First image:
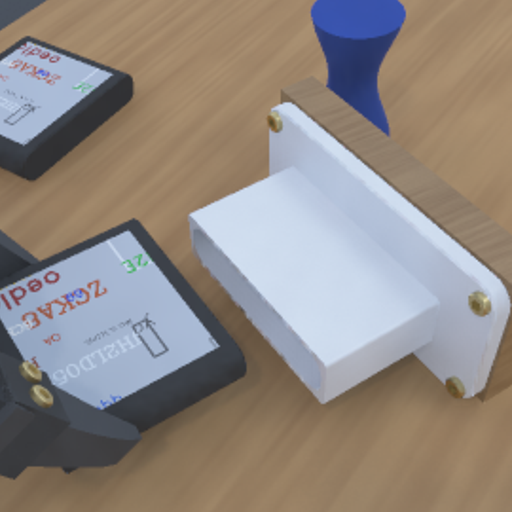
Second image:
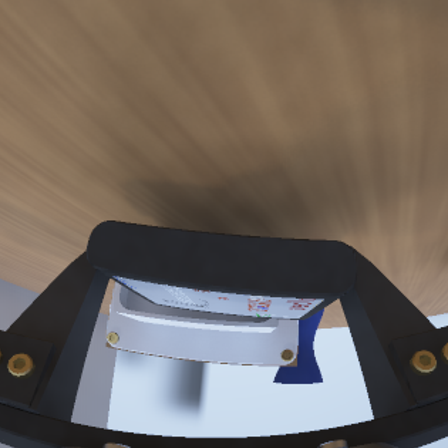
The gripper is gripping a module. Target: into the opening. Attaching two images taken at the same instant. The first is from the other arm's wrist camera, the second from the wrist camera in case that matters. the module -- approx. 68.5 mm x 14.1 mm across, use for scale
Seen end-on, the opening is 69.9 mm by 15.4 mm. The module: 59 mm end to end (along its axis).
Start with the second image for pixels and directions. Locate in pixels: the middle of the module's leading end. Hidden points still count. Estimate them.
[229, 297]
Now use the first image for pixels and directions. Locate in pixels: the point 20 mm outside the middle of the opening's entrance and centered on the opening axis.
[196, 333]
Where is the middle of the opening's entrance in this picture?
[252, 304]
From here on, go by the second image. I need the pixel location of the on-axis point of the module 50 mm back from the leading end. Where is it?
[218, 268]
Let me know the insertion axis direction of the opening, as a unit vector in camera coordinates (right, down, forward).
[0.09, 0.58, 0.81]
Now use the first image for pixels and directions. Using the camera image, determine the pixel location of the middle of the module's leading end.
[187, 292]
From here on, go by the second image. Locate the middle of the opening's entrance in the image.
[194, 301]
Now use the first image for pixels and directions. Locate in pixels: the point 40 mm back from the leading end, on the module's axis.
[71, 350]
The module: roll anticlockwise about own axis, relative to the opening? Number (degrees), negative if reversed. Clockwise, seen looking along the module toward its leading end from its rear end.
-3
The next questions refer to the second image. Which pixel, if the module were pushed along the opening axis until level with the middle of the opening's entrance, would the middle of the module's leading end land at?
[231, 302]
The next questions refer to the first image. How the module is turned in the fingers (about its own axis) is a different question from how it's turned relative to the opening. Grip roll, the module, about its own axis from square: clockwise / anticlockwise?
Clockwise
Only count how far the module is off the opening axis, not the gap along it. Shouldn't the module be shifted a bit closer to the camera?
Yes
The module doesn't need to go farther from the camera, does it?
No, it doesn't.
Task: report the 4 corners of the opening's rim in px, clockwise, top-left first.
[191, 220], [321, 365], [319, 397], [195, 253]
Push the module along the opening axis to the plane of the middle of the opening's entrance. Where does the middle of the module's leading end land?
[224, 273]
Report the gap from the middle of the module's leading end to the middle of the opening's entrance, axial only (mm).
13.8 mm
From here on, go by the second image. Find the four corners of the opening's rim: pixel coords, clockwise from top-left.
[122, 276], [275, 288], [273, 323], [117, 308]
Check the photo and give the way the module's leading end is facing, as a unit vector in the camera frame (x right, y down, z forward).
[0.09, 0.58, 0.81]
